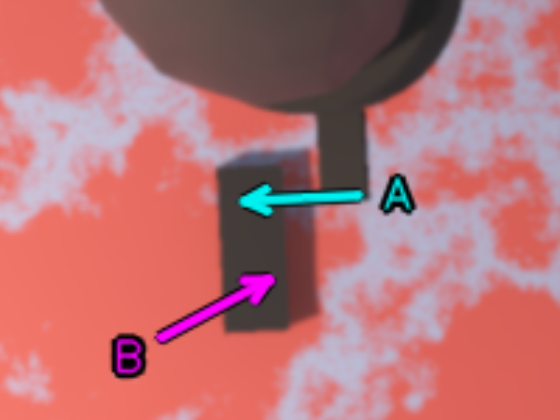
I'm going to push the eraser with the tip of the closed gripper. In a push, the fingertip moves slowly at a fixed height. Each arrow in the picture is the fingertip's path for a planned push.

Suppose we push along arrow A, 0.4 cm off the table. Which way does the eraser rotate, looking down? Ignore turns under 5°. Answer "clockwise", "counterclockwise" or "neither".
counterclockwise
